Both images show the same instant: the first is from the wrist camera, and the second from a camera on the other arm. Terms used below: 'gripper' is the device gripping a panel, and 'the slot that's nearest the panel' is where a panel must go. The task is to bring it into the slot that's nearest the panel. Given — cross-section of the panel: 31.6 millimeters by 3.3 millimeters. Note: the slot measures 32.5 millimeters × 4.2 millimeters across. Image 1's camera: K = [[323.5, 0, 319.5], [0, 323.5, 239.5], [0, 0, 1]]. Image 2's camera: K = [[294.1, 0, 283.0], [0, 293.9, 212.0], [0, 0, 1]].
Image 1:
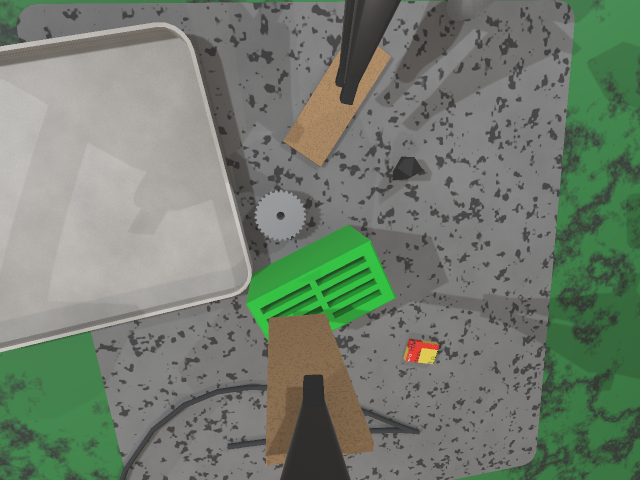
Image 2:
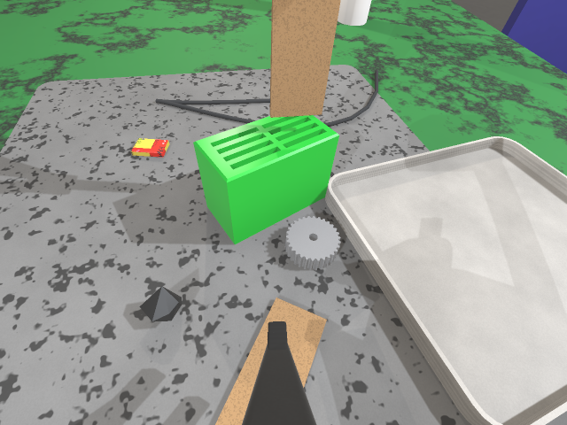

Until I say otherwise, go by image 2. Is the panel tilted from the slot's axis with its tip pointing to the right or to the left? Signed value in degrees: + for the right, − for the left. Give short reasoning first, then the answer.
Tip at (295, 114)
50 mm back along its center line: (304, 20)
If it were straight, that would be at (304, 20)
The difference has a component of 0.0 px to the left
At about 2.09 px/mm, that's 0.0 / 2.09 = 0.0 mm
Its back end leans asin(0.0 / 50) = 0° that way
Final answer: 0
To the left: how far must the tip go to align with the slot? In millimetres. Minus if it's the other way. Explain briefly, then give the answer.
Tip at (295, 114), slot at (297, 131)
Gap along the axis ≈ 12.2 mm
Pushed straight in, it lands at (294, 132)
Its miss has a component of 3.3 px to the left
Scale that way ≈ 1.57 px/mm
Offset = 3.3 / 1.57 = 2.1 mm
Final answer: -2.1
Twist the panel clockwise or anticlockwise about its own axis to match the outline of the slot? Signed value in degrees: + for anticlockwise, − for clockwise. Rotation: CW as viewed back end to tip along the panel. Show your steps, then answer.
Across its tip, its midline runs from (270, 116) to (320, 113)
Matched to the slot, that would run from (274, 122) to (315, 107)
So it's rolled about 25° clockwise
Final answer: 25
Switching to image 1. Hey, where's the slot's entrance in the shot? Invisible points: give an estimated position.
(292, 309)
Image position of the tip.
(297, 318)
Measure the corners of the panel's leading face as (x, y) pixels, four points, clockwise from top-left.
(268, 317), (325, 313), (325, 318), (269, 323)
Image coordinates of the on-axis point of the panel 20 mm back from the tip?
(300, 335)
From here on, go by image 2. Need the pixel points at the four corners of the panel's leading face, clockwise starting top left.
(269, 114), (320, 112), (321, 114), (270, 117)
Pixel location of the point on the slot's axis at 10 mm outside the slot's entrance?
(299, 117)
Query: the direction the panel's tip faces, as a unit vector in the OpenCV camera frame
[-0.05, 0.65, 0.76]
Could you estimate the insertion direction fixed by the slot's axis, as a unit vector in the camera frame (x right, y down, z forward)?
[-0.05, 0.65, 0.76]
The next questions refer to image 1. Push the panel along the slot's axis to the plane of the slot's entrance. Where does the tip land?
(296, 309)
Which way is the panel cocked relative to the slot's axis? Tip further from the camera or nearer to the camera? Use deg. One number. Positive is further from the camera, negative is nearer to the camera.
0
